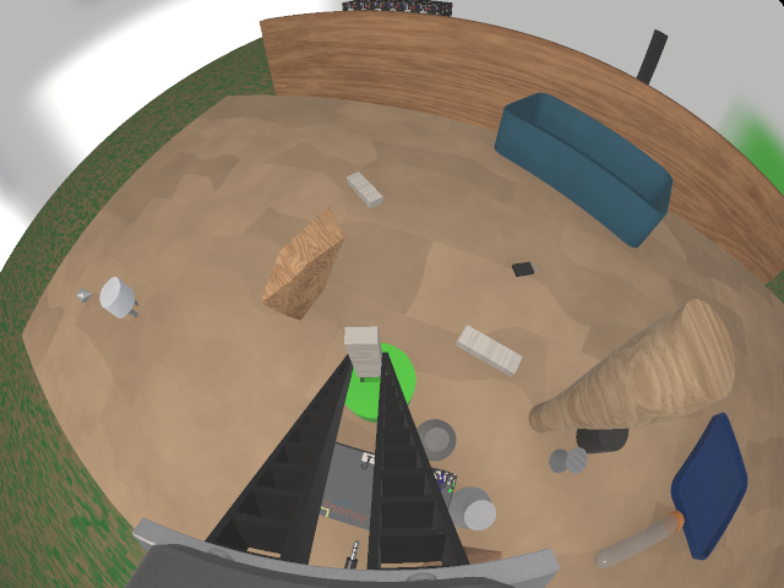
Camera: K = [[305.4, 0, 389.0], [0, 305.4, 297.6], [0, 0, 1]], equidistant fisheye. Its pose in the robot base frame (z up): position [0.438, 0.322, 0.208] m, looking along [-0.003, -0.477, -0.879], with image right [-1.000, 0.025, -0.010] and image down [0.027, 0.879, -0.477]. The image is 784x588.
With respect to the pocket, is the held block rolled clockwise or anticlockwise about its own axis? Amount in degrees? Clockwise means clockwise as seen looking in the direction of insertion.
clockwise, 1°

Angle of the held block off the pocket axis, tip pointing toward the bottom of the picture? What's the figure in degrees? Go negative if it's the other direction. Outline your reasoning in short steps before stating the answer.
Tip at (371, 370)
30 mm back along its center line: (365, 350)
If it were straight, that would be at (367, 354)
The difference has a component of 4.1 px toward the top of the picture
At about 1.92 px/mm, that's 4.1 / 1.92 = 2.1 mm
Its top leans asin(2.1 / 30) = 4° that way, so its tip points toward the bottom of the picture
So: 4

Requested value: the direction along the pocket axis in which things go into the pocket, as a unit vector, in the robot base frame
[0.00, 0.00, -1.00]

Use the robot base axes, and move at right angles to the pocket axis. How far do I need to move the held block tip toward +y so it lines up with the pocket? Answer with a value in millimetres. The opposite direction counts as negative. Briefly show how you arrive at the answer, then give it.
Move to the right ≈ 1.3 mm, along [-1.00, 0.03, 0.00]
Move toward the bottom of the picture ≈ 1.0 mm, along [0.03, 1.00, 0.00]
y: 1.3 × 0.03 + 1.0 × 1.0 = 1.0 mm
So: 1.0

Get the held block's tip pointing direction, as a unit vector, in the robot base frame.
[-0.03, 0.07, -1.00]

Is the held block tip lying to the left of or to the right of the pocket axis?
left

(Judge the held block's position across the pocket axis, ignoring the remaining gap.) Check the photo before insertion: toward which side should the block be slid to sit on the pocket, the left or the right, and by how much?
The right, 1.3 mm
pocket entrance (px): (373, 374)
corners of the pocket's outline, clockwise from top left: (360, 366), (387, 366), (387, 381), (360, 382)
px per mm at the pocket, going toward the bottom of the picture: 1.6

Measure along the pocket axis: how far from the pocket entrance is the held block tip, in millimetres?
Hard to tell when looking along the axis: roughly 0 to 14 mm. A side view would settle it.
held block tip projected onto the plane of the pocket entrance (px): (371, 372)
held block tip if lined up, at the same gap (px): (373, 372)
